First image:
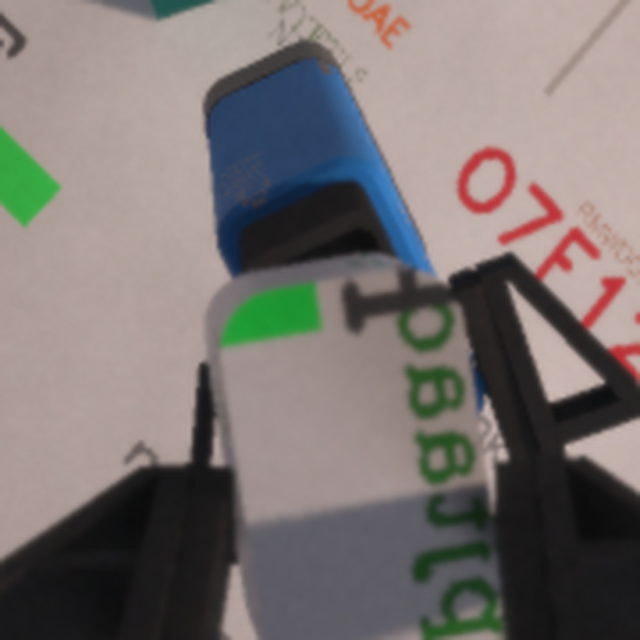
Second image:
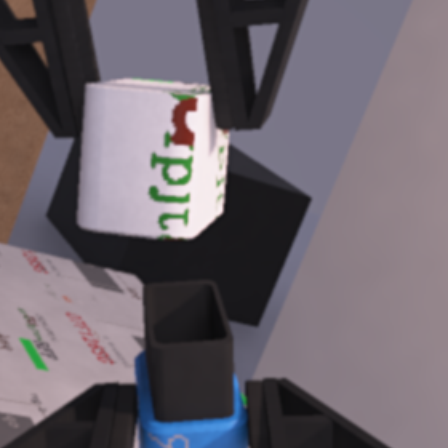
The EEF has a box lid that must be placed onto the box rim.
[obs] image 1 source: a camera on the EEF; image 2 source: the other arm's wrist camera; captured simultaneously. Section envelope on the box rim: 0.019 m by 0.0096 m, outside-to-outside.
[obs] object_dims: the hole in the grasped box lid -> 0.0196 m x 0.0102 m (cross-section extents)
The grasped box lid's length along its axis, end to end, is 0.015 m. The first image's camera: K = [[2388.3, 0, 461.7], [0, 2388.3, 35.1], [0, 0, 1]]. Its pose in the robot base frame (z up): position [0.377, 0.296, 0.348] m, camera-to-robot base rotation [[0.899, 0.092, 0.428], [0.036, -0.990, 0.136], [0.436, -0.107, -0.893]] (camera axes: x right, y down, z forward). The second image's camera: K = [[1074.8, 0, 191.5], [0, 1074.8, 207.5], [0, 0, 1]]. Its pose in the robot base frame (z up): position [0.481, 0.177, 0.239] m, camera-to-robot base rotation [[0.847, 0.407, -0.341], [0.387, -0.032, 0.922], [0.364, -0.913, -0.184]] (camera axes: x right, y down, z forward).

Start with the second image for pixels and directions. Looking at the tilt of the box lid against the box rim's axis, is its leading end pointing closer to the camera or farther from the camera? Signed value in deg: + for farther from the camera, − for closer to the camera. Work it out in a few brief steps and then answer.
If it were straight, the box lid would be seen about 71° from end-on
It's seen about 80° from end-on
Its rear end leans 80 - 71 = 9° farther from the camera, so its leading end points closer to the camera
=> -9
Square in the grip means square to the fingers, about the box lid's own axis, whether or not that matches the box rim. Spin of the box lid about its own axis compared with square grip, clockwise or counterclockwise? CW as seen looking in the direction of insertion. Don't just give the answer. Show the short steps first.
Across its leading end, its midline runs from (99, 212) to (209, 225)
Square in the fingers, that would run from (101, 211) to (207, 226)
So it's rolled about 8° counterclockwise
=> Counterclockwise
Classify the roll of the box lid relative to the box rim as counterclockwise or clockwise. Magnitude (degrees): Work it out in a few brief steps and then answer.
Across its leading end, its midline runs from (99, 212) to (209, 225)
Matched to the box rim, that would run from (96, 215) to (210, 222)
So it's rolled about 18° clockwise
=> Clockwise, 18°
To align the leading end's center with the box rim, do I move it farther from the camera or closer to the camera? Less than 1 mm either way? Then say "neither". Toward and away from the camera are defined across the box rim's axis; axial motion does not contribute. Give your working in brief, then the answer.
The second image: leading end at (153, 218), box rim at (185, 311)
The first image: leading end at (333, 449), box rim at (364, 360)
Let g be the gap along the axis, d the offset away from the second image's camera, and s the offset to the right in the second image
s ≈ -3.3 mm
In the second image it looks 11.0 mm out along the axis: 0.91 g + 0.41 d + 0.01 s = 11.0
In the first image it looks 4.6 mm out along the axis: 0.3 g - 0.95 d - 0.1 s = 4.6
Solving: g = 12.4 mm, d = -0.6 mm
=> neither
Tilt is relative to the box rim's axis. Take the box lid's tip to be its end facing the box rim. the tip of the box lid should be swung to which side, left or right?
right
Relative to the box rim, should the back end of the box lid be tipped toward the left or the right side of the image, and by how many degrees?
Toward the left side, 6 degrees
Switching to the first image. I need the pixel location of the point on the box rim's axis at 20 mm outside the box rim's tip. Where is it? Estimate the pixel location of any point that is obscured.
(392, 460)
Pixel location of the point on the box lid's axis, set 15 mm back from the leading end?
(364, 485)
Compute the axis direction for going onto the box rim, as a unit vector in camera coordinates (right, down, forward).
[-0.12, -0.15, 0.98]
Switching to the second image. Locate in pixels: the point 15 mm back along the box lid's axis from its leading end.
(163, 90)
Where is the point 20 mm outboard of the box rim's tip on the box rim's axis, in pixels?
(180, 153)
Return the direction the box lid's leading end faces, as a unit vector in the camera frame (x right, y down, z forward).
[-0.08, 0.98, 0.17]
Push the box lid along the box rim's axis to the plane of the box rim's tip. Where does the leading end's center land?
(157, 315)
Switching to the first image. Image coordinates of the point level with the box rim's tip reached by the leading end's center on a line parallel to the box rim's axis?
(320, 388)
